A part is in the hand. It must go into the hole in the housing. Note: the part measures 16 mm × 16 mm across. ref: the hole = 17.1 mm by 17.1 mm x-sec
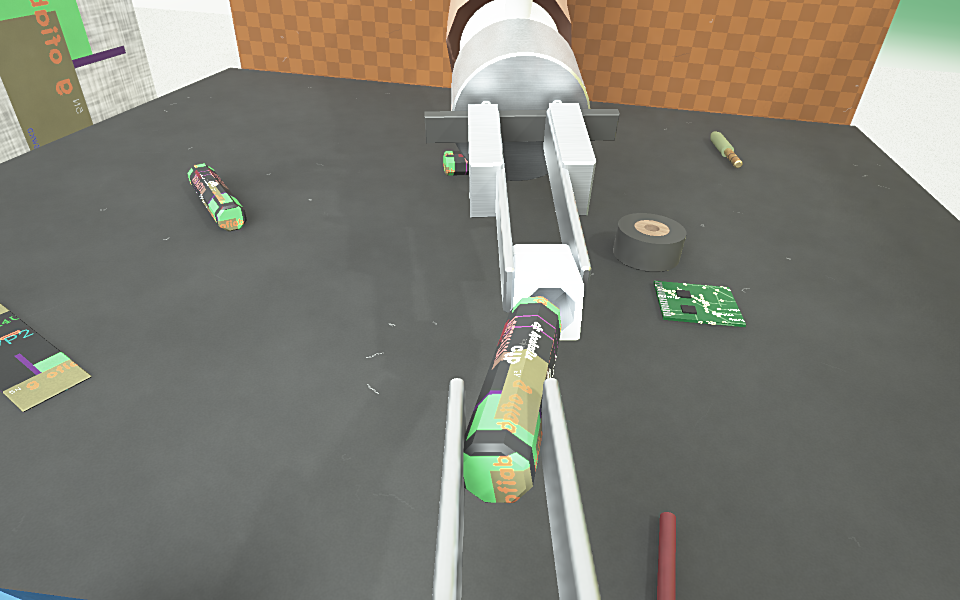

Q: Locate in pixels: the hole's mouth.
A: (549, 312)

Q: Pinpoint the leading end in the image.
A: (536, 317)

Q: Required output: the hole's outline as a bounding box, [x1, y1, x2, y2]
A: [522, 288, 575, 335]

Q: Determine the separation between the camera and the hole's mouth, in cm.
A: 19.5 cm

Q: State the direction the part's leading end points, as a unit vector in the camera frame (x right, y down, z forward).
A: [0.21, -0.43, 0.88]

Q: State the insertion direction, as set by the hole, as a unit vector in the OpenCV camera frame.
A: [0.00, -0.44, 0.90]

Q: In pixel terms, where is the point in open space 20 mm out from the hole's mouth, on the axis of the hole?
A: (555, 342)

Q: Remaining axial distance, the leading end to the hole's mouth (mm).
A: 5.5 mm

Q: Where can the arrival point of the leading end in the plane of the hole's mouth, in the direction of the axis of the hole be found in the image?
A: (534, 310)

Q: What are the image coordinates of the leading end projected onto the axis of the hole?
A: (550, 320)

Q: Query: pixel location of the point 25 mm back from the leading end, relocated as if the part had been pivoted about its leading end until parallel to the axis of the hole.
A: (543, 358)

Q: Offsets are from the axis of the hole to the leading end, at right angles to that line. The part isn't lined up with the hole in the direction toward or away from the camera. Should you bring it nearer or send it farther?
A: Farther

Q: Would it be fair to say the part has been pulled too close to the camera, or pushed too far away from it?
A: pulled

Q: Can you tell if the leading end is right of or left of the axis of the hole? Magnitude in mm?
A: 4.5 mm left

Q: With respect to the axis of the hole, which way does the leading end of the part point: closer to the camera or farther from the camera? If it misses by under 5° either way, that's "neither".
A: neither

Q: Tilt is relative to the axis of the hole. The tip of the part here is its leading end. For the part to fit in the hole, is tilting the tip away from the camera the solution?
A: No

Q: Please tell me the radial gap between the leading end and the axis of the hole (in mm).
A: 4.9
